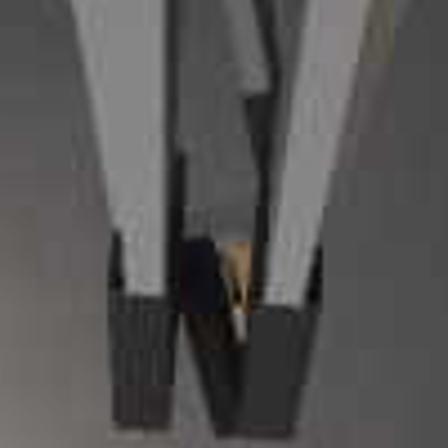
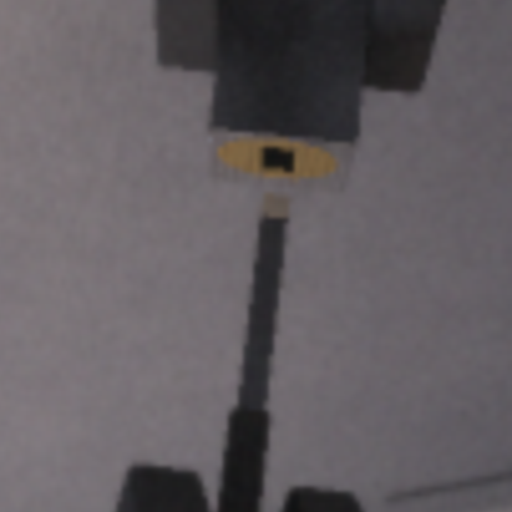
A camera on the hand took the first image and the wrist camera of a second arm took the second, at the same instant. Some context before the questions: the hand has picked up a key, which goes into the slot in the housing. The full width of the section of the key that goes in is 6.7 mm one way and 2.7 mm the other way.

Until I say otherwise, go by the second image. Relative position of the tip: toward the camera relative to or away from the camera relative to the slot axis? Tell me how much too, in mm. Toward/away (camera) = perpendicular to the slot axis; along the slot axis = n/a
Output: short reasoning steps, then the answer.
The second image: tip at (277,197), slot at (277,159)
The first image: tip at (223,265), slot at (228,283)
Let g be the gap along the axis, d the offset away from the second image's camera, and s the offset to the right in the second image
s ≈ 0.4 mm
In the second image it looks 3.8 mm out along the axis: 0.95 g + 0.31 d = 3.8
In the first image it looks -2.7 mm out along the axis: 0.27 g + 0.92 d - 0.29 s = -2.7
Solving: g = 5.4 mm, d = -4.4 mm
Final answer: Toward, 4.4 mm
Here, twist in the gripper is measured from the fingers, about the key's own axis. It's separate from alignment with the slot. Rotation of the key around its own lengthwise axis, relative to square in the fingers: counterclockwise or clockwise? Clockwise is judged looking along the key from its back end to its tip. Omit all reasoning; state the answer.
Counterclockwise
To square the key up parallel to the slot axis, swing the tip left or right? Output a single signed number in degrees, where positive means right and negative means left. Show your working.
Tip at (277,197)
20 mm back along its center line: (253,398)
If it were straight, that would be at (256,398)
The difference has a component of 3.1 px left
At about 10.52 px/mm, that's 3.1 / 10.52 = 0.3 mm
Its back end leans asin(0.3 / 20) = 1° that way, so its tip points right
Final answer: -1
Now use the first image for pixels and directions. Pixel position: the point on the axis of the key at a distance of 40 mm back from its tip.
(212,354)
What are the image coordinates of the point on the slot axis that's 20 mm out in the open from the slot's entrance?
(225,321)
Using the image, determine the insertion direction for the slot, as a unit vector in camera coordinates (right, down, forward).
[0.05, -0.42, 0.90]
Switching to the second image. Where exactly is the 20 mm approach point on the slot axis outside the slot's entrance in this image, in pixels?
(257,349)
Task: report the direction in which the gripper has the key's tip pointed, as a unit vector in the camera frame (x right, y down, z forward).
[0.12, -0.93, 0.34]
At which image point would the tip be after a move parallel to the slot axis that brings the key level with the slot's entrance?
(282,145)
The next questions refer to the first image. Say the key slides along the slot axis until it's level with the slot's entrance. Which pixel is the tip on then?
(223,256)
